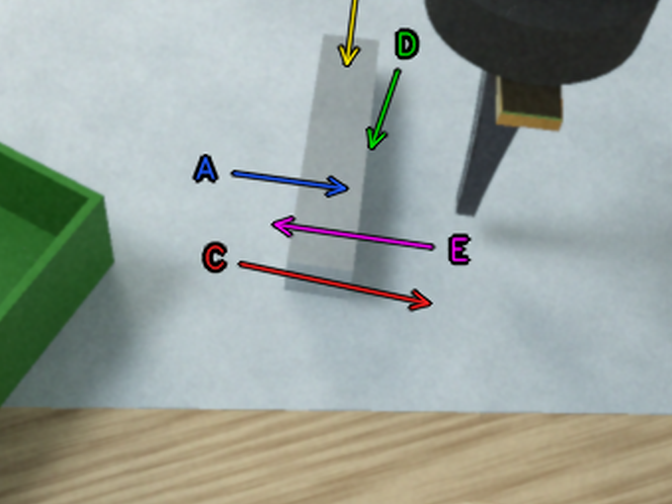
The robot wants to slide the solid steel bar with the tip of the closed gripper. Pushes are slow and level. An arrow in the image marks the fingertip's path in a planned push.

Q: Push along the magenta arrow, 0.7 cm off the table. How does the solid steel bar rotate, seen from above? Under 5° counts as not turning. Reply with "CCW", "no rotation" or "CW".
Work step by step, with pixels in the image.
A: The push goes from (431, 247) to (275, 224).
In the image, it goes mostly left.
The center of mass is at (334, 157). Projected to the push's height, it's at (333, 162).
The push's line passes below the center of mass.
Pushing left, below the center of mass, turns it clockwise.
Answer: CW
